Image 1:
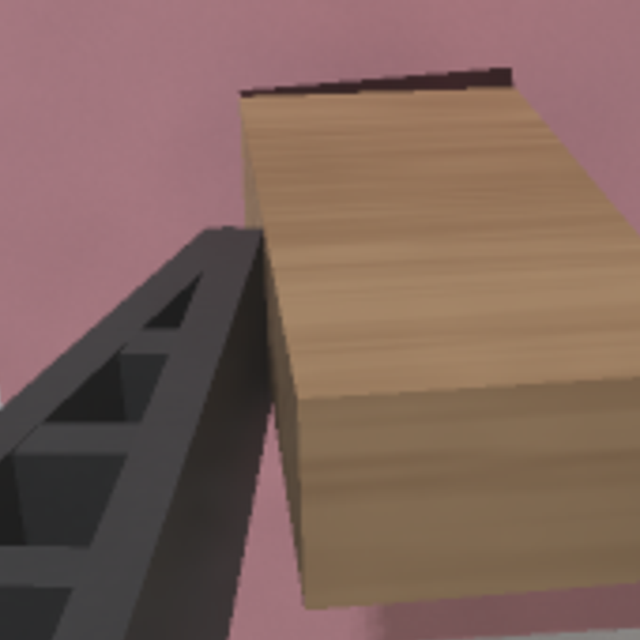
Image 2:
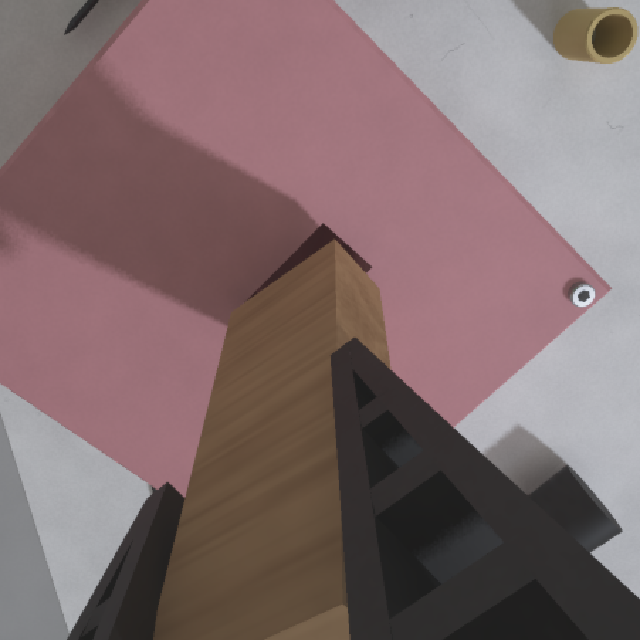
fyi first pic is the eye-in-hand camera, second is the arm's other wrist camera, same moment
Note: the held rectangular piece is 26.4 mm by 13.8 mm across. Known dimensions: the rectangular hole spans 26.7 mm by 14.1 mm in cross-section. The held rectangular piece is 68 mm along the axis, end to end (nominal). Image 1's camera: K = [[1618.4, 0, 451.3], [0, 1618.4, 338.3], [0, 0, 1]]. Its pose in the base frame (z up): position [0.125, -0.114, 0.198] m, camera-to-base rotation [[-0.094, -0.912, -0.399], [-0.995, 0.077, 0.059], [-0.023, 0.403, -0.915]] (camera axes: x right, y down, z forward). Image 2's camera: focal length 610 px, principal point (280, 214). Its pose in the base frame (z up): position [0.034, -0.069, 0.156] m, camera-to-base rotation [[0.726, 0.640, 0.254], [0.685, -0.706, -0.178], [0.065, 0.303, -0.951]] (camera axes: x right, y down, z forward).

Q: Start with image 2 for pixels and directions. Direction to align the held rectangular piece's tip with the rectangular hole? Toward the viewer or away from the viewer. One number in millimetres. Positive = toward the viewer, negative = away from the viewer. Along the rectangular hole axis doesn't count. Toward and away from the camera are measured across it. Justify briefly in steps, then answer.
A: Image 2: tip at (304, 300), rectangular hole at (301, 291)
Image 1: tip at (380, 162), rectangular hole at (382, 148)
Let g be the gap along the axis, d the offset away from image 2's camera, and s the offset to the right in image 2
s ≈ 0.0 mm
In image 2 it looks 1.9 mm out along the axis: 0.43 g + 0.9 d = 1.9
In image 1 it looks 1.4 mm out along the axis: 0.3 g - 0.92 d - 0.27 s = 1.4
Solving: g = 4.5 mm, d = 0.0 mm
Answer: 0.0
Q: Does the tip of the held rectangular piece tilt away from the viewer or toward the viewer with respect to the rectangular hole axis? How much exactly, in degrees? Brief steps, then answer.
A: Tip at (304, 300)
50 mm back along its center line: (289, 527)
If it were straight, that would be at (346, 485)
The difference has a component of 34.6 px away from the viewer
At about 6.65 px/mm, that's 34.6 / 6.65 = 5.2 mm
Its tail end leans asin(5.2 / 50) = 6° that way, so its tip points toward the viewer
Answer: toward, 6 deg
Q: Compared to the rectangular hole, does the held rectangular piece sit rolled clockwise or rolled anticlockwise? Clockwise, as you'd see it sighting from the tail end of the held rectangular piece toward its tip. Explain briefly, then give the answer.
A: Across its tip, its midline runs from (254, 334) to (357, 264)
Matched to the rectangular hole, that would run from (258, 338) to (352, 259)
So it's rolled about 6° clockwise
Answer: clockwise
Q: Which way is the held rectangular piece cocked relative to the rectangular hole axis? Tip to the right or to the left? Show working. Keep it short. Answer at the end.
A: Tip at (304, 300)
50 mm back along its center line: (289, 527)
If it were straight, that would be at (346, 485)
The difference has a component of 66.3 px to the left
At about 8.29 px/mm, that's 66.3 / 8.29 = 8.0 mm
Its tail end leans asin(8.0 / 50) = 9° that way, so its tip points to the right
Answer: right
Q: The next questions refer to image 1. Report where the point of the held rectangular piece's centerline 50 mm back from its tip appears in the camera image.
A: (473, 370)
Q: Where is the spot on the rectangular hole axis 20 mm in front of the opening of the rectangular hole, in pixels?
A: (368, 215)
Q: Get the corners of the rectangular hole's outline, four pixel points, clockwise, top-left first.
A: (239, 90), (511, 66), (522, 204), (259, 225)
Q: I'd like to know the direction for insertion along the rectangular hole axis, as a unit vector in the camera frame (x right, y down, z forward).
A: [0.02, -0.40, 0.92]
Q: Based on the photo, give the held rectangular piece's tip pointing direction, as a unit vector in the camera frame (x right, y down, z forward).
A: [-0.17, -0.38, 0.91]
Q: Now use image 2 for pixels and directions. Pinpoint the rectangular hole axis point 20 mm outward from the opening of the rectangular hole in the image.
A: (313, 340)
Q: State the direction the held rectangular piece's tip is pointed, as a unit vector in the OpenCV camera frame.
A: [0.07, -0.43, 0.90]
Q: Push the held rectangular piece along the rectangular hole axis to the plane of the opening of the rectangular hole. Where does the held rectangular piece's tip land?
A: (301, 290)
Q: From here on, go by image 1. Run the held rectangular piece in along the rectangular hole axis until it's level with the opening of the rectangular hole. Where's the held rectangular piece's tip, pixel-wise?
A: (383, 148)
